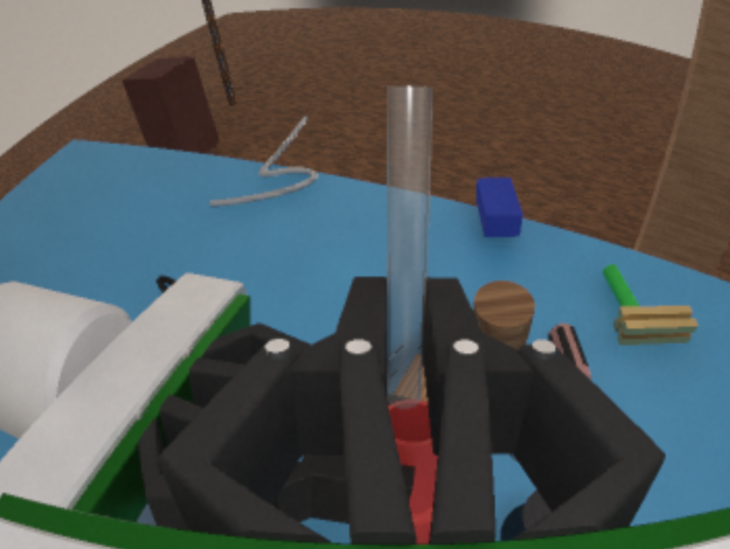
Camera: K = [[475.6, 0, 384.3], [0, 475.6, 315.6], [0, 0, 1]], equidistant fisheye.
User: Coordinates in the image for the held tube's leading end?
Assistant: [403, 397]

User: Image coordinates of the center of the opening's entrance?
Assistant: [413, 421]

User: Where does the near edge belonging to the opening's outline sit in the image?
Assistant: [412, 442]

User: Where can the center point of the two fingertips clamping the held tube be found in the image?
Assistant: [405, 314]

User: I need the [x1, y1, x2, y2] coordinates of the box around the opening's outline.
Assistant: [383, 403, 442, 442]

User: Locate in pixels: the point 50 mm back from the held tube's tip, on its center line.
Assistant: [408, 223]

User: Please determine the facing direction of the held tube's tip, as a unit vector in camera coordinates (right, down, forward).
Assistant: [0.00, 0.88, 0.48]

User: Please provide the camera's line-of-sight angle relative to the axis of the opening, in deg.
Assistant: 48°

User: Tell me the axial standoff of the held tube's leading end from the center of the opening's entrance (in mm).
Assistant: 9.2 mm

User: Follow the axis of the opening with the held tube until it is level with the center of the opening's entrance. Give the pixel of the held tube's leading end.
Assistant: [403, 422]

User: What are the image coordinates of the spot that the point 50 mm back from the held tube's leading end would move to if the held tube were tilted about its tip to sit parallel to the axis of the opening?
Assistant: [408, 223]

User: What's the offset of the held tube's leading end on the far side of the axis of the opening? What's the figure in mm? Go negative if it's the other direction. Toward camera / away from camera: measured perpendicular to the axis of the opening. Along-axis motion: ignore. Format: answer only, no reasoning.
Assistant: -0.4

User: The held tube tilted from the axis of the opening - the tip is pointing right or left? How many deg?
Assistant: 0°
